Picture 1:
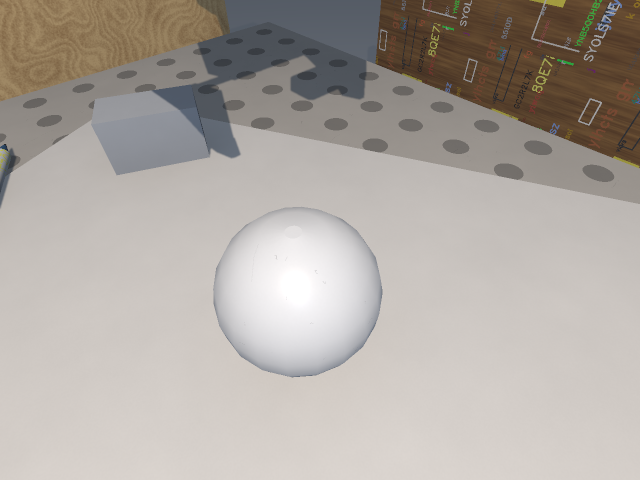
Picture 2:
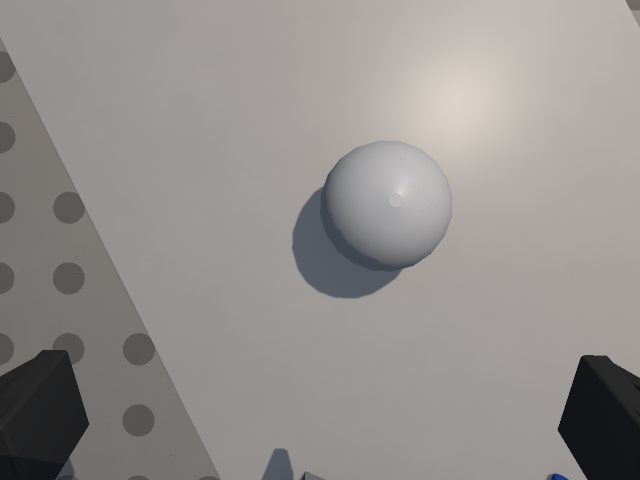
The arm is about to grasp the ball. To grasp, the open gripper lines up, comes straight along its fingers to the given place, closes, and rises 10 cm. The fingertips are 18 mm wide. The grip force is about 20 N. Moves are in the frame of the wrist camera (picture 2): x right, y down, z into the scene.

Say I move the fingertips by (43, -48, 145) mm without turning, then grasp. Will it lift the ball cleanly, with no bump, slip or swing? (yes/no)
yes
